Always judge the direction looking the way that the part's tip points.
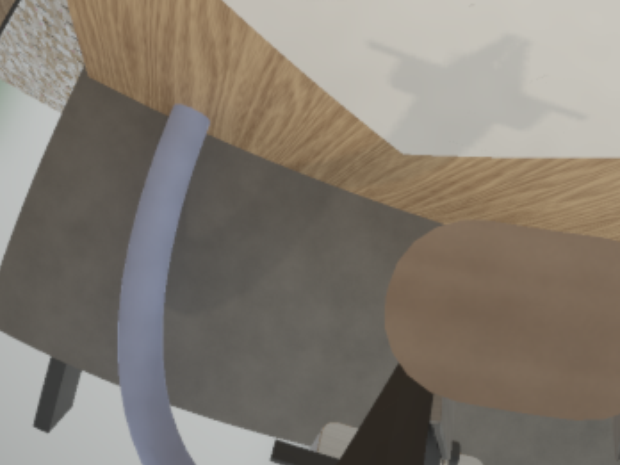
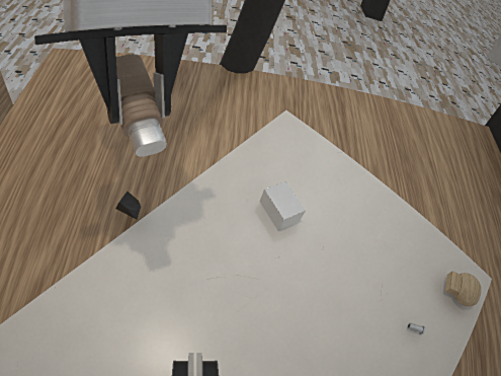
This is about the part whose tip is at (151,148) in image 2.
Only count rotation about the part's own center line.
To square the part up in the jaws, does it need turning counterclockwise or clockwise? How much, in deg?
9 degrees counterclockwise

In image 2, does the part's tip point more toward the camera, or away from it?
toward

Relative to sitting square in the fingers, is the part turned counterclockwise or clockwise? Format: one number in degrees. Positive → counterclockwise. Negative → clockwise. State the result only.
-9
